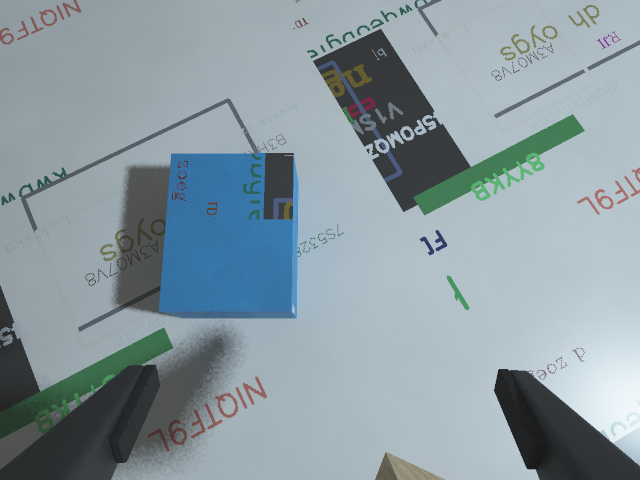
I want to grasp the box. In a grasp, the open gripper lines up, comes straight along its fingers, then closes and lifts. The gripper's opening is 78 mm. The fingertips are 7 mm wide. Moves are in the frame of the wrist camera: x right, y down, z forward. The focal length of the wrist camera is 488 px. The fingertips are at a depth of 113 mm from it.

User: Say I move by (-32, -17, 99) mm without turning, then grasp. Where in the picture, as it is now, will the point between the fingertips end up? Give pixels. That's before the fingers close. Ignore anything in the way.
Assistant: (249, 274)

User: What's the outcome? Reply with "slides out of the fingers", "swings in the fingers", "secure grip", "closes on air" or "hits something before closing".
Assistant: secure grip
